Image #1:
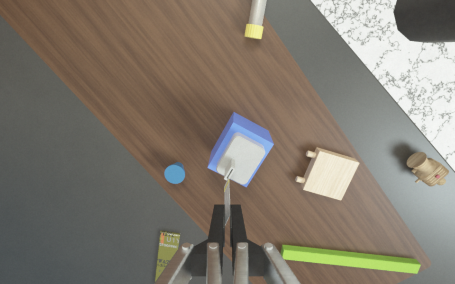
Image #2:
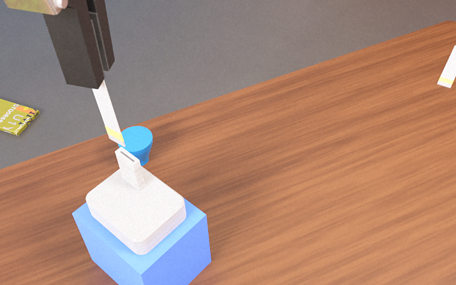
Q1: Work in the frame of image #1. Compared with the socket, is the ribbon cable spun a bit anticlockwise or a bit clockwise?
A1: anticlockwise

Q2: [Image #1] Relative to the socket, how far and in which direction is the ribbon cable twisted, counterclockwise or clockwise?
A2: It's twisted 7° counterclockwise.

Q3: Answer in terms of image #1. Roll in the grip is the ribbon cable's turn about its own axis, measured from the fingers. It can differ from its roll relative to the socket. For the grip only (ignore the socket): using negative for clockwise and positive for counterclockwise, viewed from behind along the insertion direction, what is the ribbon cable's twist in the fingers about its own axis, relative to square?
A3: -22°

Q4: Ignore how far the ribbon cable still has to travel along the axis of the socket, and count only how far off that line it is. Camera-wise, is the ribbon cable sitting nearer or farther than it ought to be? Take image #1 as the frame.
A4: farther

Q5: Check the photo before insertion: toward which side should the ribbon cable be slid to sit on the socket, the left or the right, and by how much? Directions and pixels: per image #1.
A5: The right, 2 mm

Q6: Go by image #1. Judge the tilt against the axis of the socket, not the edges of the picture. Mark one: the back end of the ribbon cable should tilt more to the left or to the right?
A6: left

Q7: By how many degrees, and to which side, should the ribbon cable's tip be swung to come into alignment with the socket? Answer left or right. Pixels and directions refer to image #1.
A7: 2 degrees, right

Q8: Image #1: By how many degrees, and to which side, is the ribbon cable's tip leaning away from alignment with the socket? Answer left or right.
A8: 2 degrees, left
